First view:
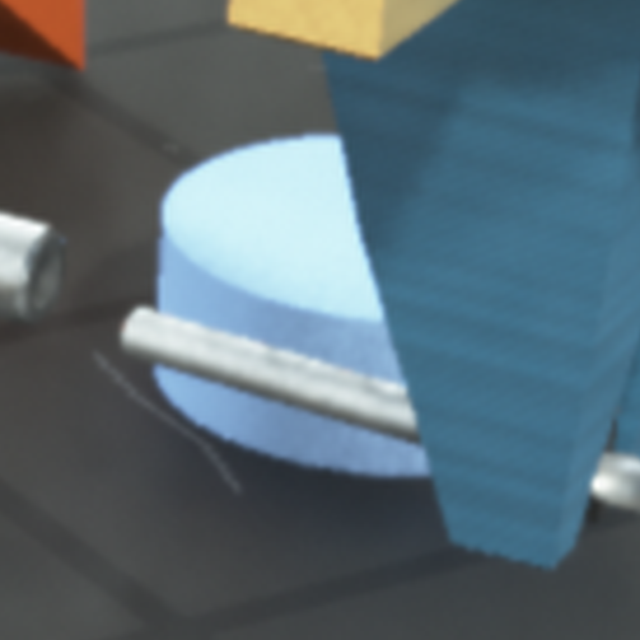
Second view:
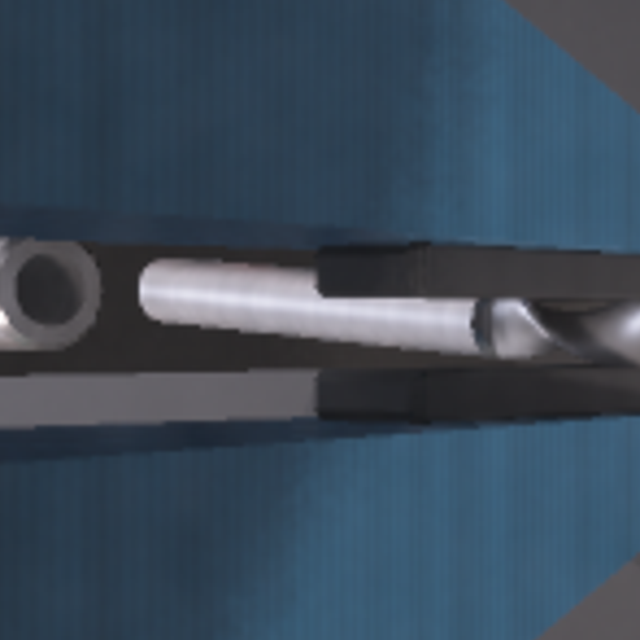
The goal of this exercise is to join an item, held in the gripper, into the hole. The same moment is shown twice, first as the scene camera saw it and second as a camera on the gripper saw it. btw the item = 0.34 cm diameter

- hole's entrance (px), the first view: [45, 278]
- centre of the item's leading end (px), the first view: [132, 331]
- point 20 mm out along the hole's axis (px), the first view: [315, 348]
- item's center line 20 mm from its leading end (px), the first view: [395, 411]
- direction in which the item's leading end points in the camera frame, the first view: [-0.87, -0.21, 0.44]
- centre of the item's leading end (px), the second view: [163, 289]
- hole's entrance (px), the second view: [50, 289]
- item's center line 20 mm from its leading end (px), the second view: [423, 313]
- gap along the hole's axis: 6.7 mm
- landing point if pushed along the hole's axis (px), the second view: [89, 290]
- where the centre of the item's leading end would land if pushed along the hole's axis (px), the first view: [43, 308]
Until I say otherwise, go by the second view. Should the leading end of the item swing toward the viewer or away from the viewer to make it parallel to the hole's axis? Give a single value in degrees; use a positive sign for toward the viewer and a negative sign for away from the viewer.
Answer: 0
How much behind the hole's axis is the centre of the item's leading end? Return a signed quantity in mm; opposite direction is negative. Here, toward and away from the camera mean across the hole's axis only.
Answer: +2.2
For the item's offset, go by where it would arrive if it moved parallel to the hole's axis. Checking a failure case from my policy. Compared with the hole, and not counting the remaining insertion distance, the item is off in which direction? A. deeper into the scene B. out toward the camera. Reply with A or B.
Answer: A
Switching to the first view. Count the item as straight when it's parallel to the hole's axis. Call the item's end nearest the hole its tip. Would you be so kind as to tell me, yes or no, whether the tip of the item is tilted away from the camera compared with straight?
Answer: Yes
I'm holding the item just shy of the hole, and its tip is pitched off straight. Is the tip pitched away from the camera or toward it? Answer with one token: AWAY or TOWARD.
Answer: AWAY
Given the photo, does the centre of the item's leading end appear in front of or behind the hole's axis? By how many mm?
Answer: 0.9 mm behind
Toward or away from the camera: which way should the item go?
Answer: Toward the camera
